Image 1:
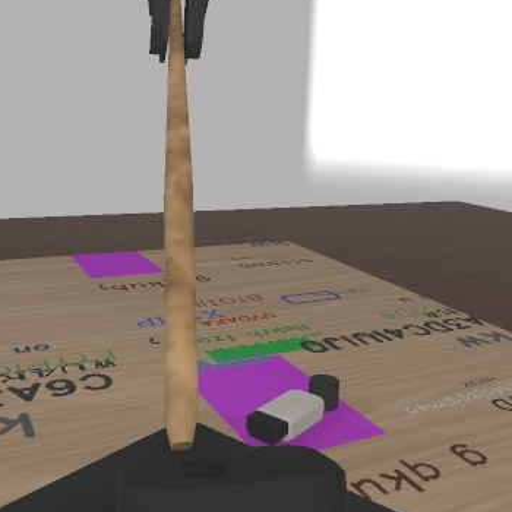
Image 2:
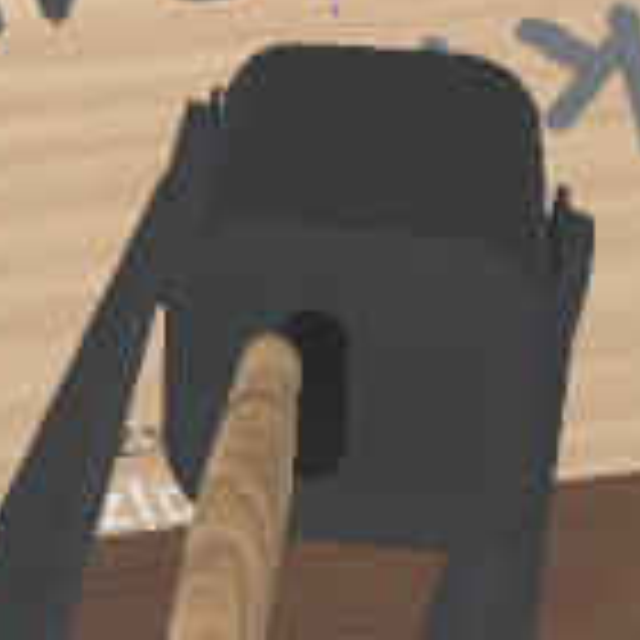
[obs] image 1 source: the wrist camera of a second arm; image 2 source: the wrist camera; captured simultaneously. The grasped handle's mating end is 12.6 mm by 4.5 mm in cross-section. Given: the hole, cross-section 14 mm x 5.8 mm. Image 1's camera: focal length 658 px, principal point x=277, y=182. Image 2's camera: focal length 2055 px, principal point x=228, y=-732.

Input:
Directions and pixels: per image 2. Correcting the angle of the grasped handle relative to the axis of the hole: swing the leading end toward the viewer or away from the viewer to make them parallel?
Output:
toward
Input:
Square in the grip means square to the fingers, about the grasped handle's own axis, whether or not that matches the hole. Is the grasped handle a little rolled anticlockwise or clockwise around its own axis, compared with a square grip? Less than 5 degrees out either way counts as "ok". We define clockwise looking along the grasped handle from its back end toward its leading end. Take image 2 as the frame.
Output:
ok
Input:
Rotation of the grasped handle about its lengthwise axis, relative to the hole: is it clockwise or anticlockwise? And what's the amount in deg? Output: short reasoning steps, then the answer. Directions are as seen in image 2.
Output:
Across its leading end, its midline runs from x=252, y=409 to x=286, y=413
Matched to the hole, that would run from x=252, y=410 to x=286, y=413
So it's rolled about 2° clockwise
Answer: clockwise, 2 degrees
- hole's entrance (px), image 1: x=203, y=468
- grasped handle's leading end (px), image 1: x=181, y=446
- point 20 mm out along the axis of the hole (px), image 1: x=199, y=325
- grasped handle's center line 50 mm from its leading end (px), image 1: x=177, y=150
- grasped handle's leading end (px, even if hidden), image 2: x=269, y=411
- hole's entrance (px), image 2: x=310, y=394
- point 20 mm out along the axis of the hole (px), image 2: x=287, y=555
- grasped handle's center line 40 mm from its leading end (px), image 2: x=228, y=582
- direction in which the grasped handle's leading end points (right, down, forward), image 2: [0.08, 0.28, 0.96]
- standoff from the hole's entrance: 3.2 mm
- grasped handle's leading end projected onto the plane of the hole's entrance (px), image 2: x=273, y=388
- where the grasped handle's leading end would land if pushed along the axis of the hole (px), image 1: x=182, y=470
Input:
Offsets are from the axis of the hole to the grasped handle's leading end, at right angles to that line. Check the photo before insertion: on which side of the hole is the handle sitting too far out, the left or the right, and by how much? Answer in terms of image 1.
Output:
The left, 3.0 mm
